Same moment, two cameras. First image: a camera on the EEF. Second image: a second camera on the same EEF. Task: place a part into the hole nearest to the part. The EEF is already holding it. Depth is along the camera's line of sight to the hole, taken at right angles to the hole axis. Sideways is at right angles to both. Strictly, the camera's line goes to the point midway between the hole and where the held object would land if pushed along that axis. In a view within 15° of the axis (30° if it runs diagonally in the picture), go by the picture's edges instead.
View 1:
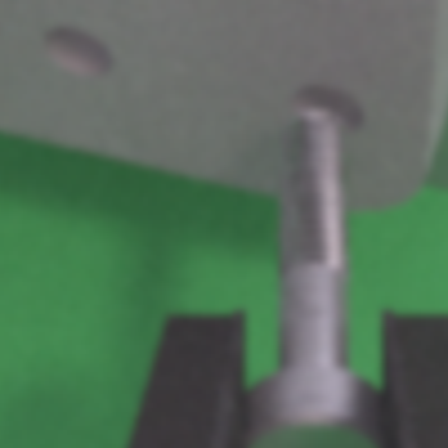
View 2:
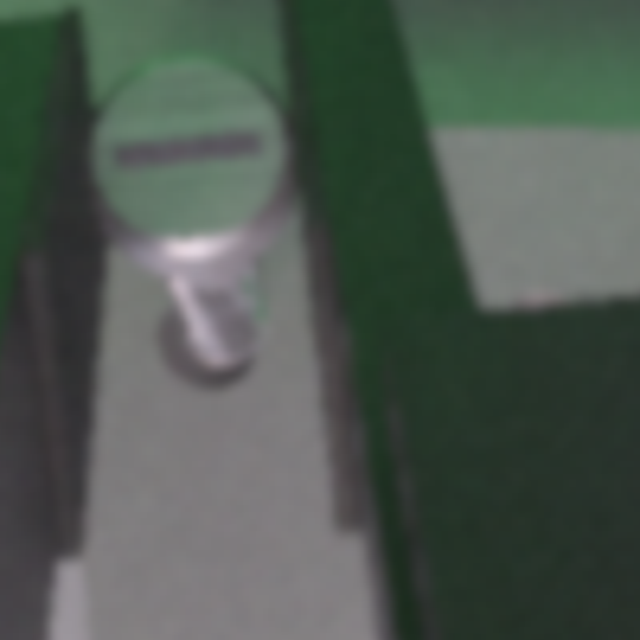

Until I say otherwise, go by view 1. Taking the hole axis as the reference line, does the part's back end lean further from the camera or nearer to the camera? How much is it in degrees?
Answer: 10° nearer

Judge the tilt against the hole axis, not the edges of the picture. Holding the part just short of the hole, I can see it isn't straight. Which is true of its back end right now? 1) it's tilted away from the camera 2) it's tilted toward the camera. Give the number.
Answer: 2

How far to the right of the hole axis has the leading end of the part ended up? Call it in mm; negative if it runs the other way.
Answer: -1

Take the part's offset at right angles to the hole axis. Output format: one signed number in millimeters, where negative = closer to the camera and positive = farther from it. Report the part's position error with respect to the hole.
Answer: 1

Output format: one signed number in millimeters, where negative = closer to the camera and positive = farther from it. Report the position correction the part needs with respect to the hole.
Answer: -1

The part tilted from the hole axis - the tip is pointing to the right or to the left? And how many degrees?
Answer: 15° left
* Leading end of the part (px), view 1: (313, 130)
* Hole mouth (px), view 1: (328, 109)
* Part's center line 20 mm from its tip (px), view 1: (313, 311)
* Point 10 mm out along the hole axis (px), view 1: (295, 199)
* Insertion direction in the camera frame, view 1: [0.29, -0.80, 0.52]
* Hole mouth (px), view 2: (207, 341)
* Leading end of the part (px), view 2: (224, 320)
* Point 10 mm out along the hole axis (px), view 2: (241, 281)
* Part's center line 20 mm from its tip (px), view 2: (205, 228)
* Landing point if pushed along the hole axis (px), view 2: (217, 332)
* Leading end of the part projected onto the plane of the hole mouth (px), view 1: (320, 112)
